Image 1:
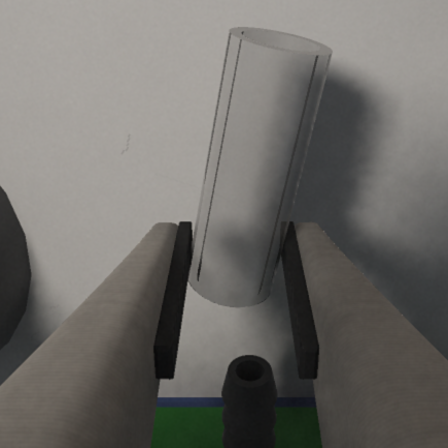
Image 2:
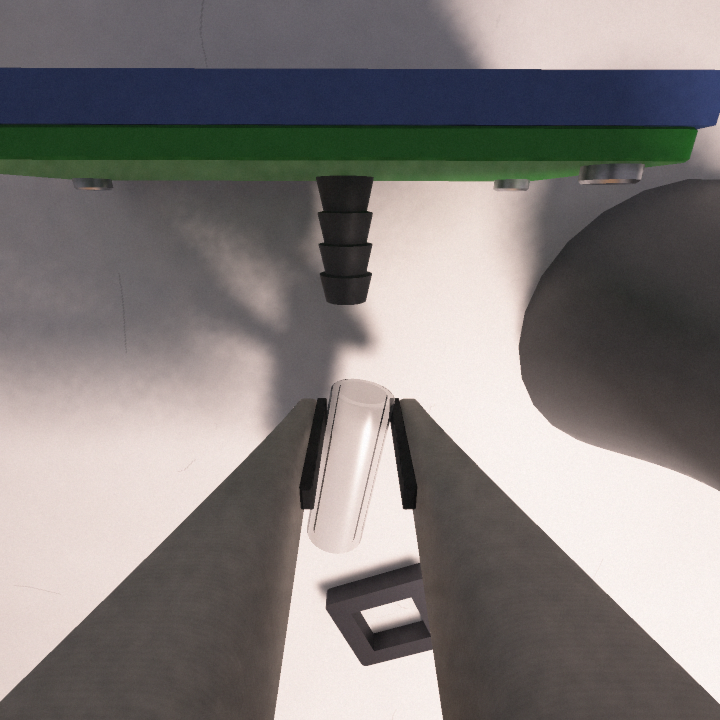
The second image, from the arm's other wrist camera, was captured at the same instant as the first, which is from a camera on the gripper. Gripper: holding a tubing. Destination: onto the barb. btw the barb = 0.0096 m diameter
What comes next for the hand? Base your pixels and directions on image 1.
Tilt the tubing's tail end 10 degrees to the left, pivoting on its leading end. Move the tubing 3.3 mm to the right and 1.3 mm away from the viewer. Then push it straight on.
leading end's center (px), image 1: (229, 280)
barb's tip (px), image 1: (249, 370)
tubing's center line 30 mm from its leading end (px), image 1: (269, 91)
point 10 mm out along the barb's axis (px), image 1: (250, 321)
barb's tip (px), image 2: (346, 300)
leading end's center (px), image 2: (363, 392)
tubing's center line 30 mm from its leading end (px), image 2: (339, 508)
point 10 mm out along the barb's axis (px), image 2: (346, 350)
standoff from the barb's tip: 18.7 mm
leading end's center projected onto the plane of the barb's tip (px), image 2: (364, 301)
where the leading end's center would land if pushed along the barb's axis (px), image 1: (229, 375)

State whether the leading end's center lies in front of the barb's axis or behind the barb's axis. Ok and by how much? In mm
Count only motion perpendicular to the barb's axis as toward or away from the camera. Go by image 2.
in front, 1.2 mm
